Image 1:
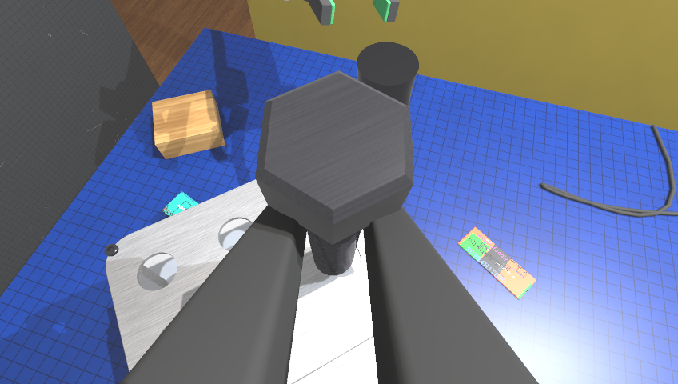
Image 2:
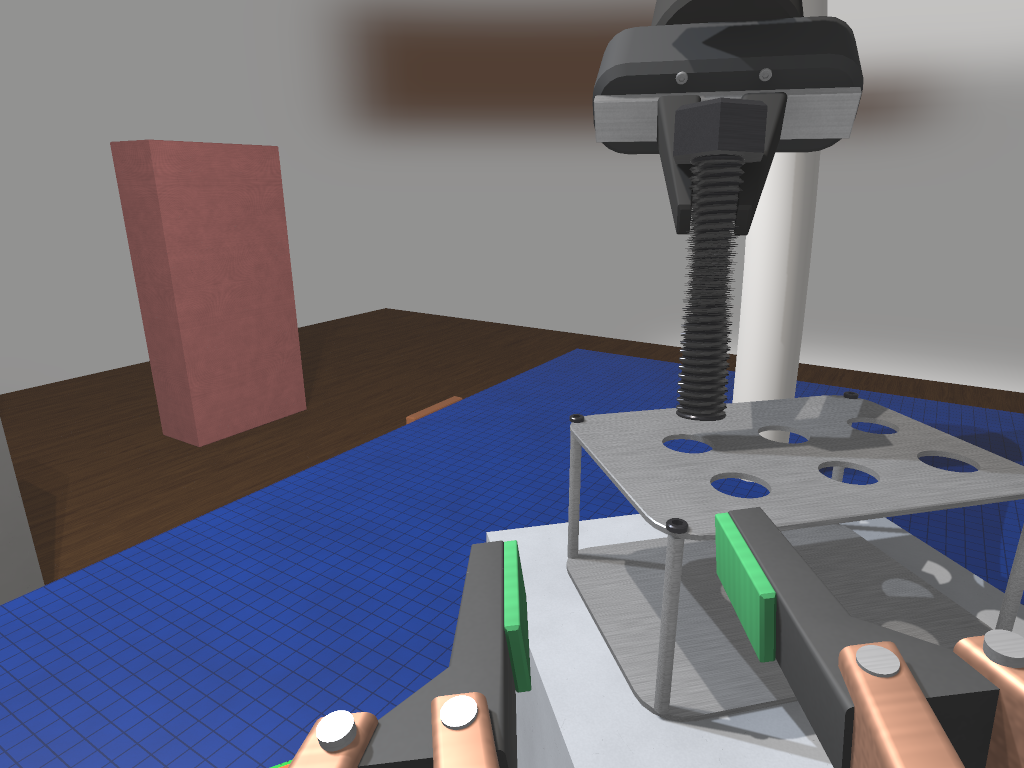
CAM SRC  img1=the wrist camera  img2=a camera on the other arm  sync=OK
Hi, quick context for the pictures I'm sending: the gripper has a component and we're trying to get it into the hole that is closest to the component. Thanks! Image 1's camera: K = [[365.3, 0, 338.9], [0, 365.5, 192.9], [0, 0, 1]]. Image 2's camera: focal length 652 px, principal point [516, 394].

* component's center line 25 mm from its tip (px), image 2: [704, 353]
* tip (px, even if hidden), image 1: [333, 256]
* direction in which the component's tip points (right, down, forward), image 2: [-0.01, 0.98, 0.19]
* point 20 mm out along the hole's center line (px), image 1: [341, 243]
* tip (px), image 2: [700, 415]
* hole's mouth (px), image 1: [341, 257]
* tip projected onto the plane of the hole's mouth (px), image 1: [333, 263]
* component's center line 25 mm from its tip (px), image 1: [333, 244]

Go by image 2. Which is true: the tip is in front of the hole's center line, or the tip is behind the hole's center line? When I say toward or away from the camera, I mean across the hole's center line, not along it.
behind

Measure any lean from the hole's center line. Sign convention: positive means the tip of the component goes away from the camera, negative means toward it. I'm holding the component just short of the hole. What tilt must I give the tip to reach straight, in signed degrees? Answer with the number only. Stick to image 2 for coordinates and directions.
7

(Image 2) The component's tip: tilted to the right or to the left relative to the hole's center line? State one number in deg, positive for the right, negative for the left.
1

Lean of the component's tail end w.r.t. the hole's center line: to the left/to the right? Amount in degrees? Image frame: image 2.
1 degree left
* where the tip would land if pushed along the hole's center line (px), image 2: [698, 441]
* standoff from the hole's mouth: 11.0 mm
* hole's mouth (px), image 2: [687, 443]
